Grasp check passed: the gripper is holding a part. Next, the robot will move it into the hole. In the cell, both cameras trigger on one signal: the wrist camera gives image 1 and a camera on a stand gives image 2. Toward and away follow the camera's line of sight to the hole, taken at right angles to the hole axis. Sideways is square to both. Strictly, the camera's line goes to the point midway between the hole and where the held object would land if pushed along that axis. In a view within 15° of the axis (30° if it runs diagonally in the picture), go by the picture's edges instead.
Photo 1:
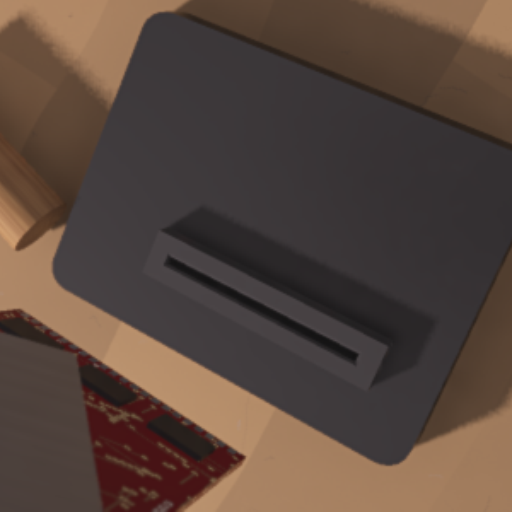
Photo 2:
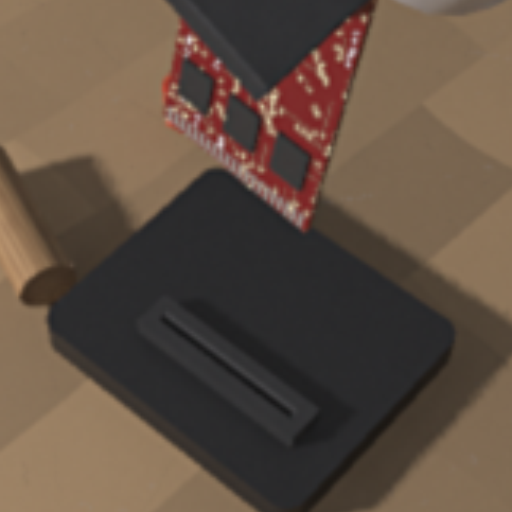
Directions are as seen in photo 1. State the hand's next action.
Swing the part's tail end 3° down in the image and 10° away from the camera, pivoting on its leading end. Turn it 4° counterclockwise, as seen from its tail end. Shift the part 1.0 mm down in the image and 2.0 mm away from the camera. Then push it straight in.
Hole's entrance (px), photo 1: [258, 307]
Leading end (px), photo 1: [125, 382]
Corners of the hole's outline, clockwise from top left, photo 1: [169, 256], [358, 354], [354, 362], [166, 264]
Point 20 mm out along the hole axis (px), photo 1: [229, 325]
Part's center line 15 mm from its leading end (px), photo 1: [100, 392]
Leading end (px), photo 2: [234, 171]
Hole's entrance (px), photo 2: [226, 364]
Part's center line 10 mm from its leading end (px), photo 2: [242, 138]
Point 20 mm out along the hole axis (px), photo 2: [226, 322]
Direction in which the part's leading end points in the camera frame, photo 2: [-0.12, 0.66, 0.74]
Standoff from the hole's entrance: 78.5 mm
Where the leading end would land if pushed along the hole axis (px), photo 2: [232, 359]
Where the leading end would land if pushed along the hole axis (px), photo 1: [263, 298]
